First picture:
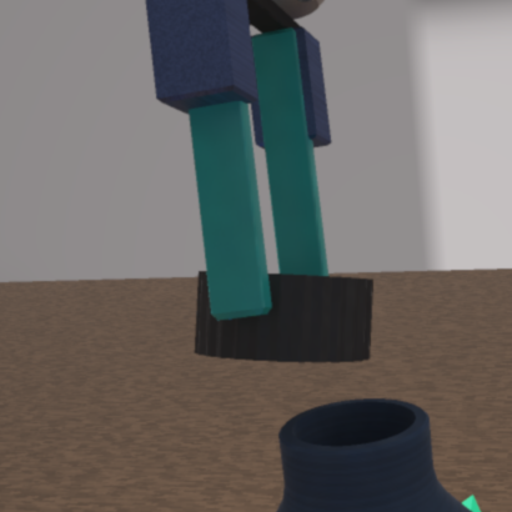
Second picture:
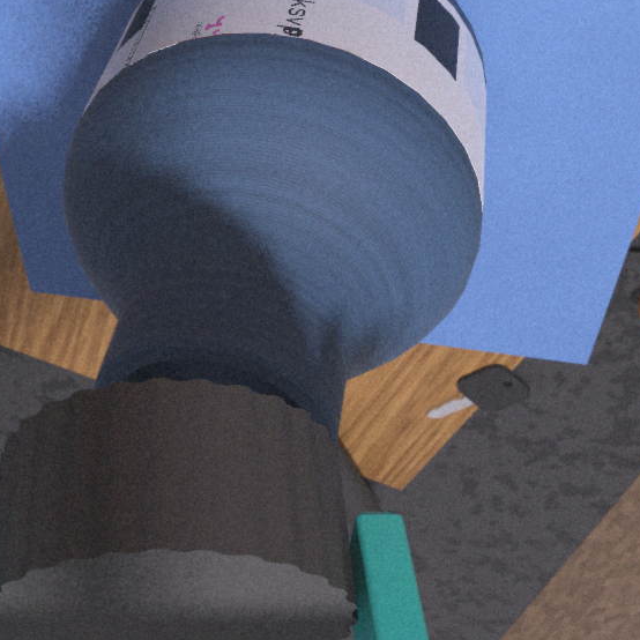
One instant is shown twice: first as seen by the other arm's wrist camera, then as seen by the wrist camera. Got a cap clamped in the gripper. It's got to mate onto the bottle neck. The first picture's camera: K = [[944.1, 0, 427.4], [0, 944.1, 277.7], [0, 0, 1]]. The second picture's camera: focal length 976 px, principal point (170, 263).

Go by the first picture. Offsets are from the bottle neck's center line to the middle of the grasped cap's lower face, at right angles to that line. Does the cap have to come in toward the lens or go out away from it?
in

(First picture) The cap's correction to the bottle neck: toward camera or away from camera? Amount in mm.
Toward camera, 3.5 mm.

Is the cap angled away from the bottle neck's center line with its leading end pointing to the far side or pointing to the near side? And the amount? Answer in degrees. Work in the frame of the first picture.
12° to the near side

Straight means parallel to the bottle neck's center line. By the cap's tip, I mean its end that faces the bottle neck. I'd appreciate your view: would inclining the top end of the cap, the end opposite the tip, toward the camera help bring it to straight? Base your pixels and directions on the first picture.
Yes

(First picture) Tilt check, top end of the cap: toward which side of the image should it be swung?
Left

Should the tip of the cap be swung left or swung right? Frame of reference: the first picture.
It should be swung right.

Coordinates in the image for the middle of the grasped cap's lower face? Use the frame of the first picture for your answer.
(283, 355)

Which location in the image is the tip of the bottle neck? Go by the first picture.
(354, 422)

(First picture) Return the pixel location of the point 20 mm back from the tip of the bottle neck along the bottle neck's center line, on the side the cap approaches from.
(347, 356)

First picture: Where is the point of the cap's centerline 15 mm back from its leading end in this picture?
(285, 303)

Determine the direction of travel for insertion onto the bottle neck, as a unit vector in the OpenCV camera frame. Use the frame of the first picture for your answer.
[0.08, 0.98, 0.20]

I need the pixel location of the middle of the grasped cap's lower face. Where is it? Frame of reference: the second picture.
(170, 469)

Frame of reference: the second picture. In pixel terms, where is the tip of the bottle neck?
(211, 425)

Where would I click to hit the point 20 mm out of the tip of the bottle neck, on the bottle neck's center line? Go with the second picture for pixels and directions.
(186, 525)

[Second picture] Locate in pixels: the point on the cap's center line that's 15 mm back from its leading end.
(170, 566)

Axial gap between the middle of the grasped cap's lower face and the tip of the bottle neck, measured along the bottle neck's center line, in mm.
21.6 mm

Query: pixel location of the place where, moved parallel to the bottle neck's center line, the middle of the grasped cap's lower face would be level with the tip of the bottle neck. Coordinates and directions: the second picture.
(201, 358)

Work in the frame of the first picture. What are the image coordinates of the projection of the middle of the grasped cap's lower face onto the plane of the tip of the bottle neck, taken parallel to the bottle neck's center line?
(291, 426)
